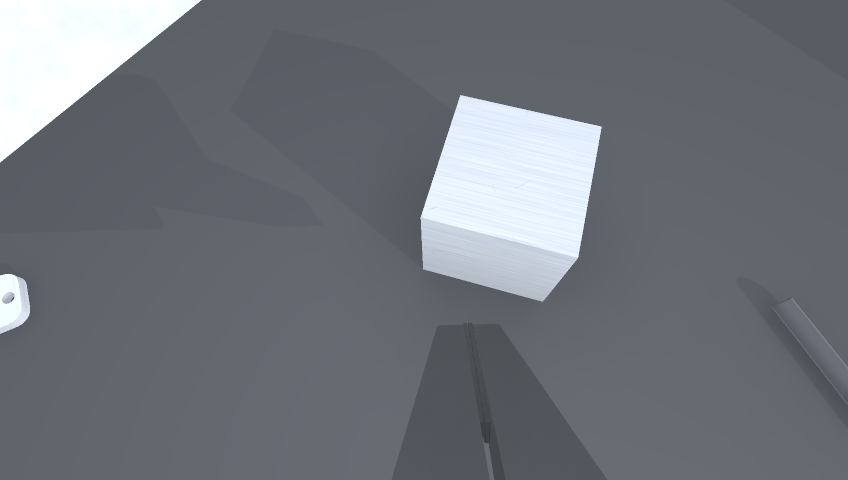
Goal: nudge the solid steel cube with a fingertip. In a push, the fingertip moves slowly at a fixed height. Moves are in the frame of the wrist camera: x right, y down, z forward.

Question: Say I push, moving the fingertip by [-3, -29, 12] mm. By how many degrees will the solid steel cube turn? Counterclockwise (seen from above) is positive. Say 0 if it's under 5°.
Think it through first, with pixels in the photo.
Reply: The push goes from [467, 331] to [454, 219].
In the photo, it goes mostly up.
The center of mass is at [504, 204]. Projected to the push's height, it's at [509, 186].
The push's line passes left of the center of mass.
Pushing up, left of the center of mass, turns it clockwise.
Answer: -11

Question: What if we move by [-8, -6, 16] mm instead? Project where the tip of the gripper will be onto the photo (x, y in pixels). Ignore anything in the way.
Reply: [433, 301]

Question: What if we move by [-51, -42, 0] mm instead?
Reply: [266, 167]

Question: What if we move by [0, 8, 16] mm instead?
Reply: [462, 347]

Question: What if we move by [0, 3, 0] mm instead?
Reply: [467, 342]

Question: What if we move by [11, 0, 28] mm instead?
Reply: [494, 314]
